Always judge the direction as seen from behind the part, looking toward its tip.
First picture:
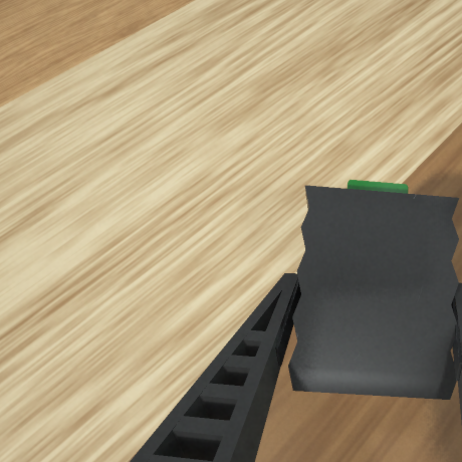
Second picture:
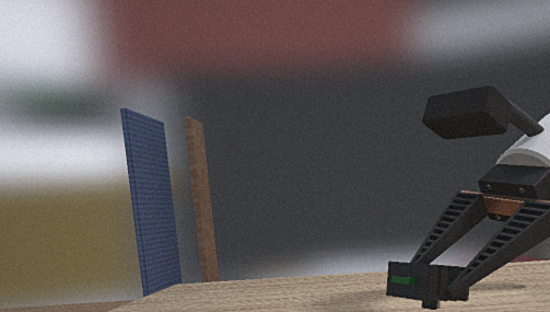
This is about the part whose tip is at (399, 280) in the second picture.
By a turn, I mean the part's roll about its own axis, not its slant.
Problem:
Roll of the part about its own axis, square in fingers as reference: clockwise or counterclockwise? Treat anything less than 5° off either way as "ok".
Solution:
Clockwise
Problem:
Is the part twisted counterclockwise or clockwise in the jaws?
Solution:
Clockwise
